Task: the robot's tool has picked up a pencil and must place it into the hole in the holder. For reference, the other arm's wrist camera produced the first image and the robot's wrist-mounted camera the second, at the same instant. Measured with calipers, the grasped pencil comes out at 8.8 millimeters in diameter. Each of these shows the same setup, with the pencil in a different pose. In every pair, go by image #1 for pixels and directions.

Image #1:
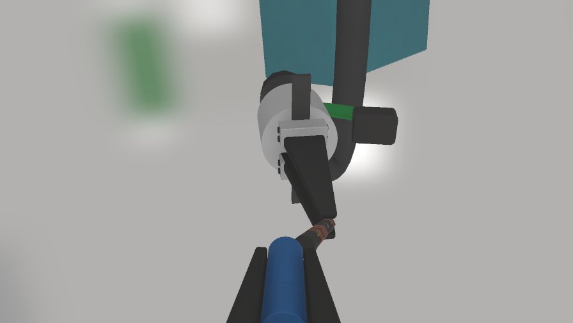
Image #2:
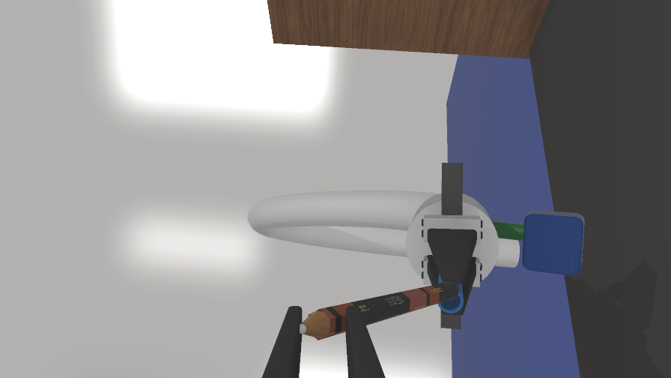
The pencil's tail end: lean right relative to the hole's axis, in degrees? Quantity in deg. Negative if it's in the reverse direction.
10
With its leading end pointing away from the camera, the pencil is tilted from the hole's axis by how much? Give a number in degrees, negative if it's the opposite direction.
-20
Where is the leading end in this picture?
x=303, y=247

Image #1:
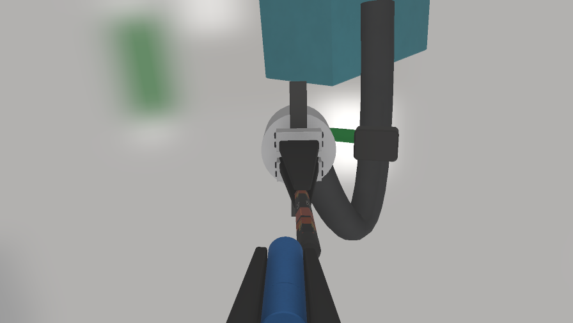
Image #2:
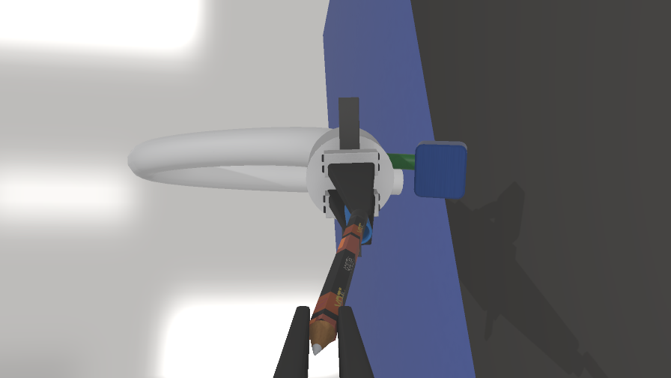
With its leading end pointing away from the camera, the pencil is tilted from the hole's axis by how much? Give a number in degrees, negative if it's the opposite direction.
-9
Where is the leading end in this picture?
x=309, y=251

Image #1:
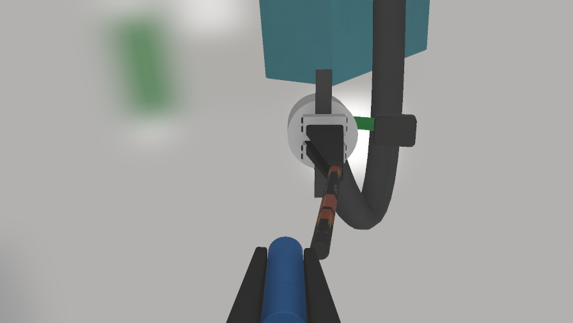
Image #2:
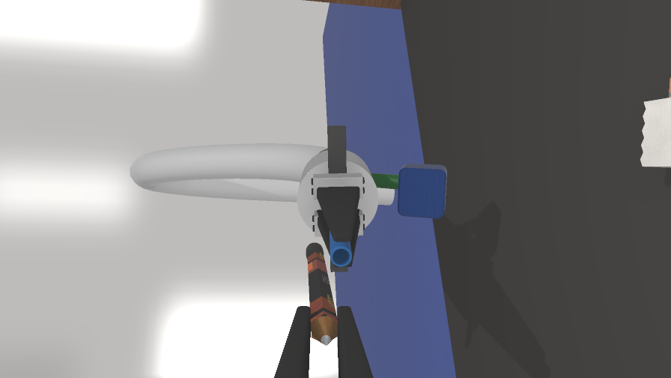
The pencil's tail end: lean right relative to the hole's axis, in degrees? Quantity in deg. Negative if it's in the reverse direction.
10
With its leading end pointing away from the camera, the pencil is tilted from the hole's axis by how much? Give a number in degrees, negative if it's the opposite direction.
2
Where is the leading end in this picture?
x=319, y=252

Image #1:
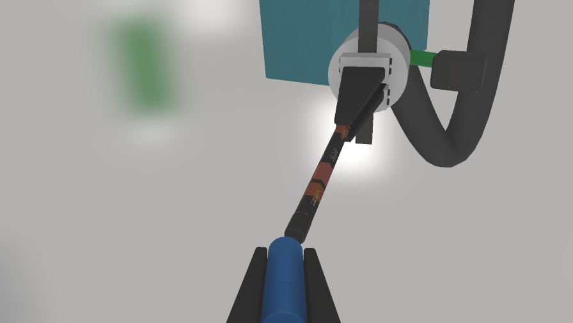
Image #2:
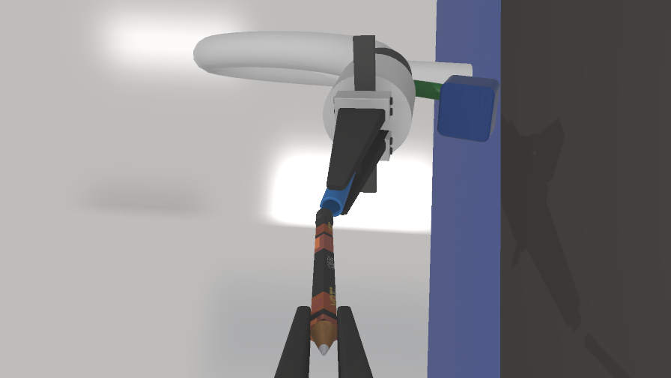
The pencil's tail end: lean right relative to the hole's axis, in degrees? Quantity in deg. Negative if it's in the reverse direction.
16
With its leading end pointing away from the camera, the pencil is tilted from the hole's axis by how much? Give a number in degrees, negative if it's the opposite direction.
13
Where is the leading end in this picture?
x=294, y=237

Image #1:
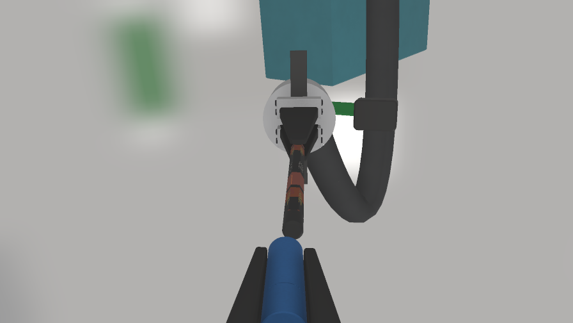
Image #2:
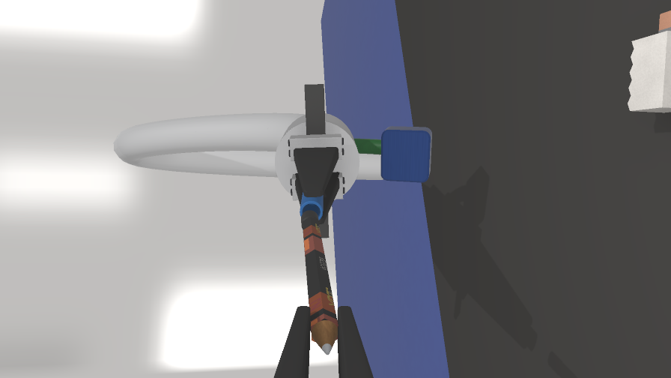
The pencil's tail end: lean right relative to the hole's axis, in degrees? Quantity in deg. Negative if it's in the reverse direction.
2
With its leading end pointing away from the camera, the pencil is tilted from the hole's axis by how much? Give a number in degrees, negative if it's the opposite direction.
4
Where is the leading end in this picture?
x=292, y=231

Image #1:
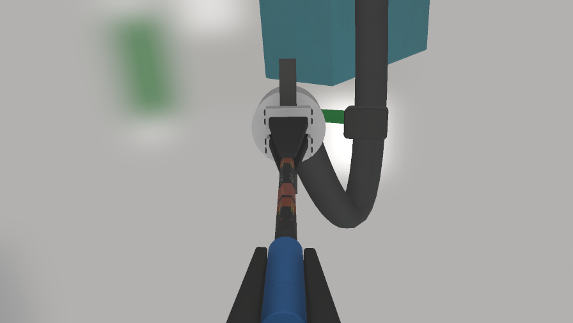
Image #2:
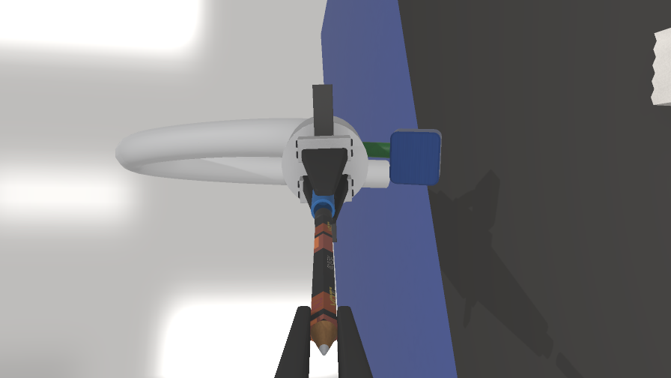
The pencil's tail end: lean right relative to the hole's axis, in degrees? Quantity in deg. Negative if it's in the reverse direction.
0
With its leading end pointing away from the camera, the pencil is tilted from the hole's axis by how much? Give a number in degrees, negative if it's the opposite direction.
0
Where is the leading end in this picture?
x=285, y=240
